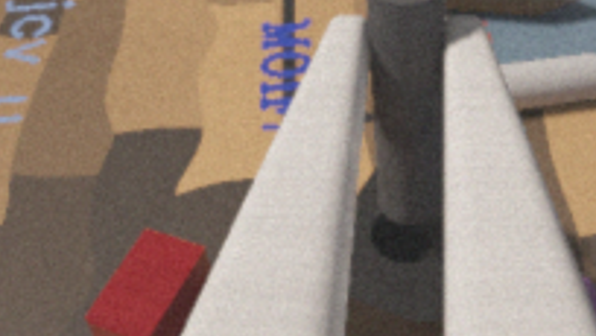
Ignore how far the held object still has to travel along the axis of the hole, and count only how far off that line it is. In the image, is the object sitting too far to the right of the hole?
Yes
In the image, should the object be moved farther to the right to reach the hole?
No
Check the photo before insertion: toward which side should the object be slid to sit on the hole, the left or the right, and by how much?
The left, 0.9 mm
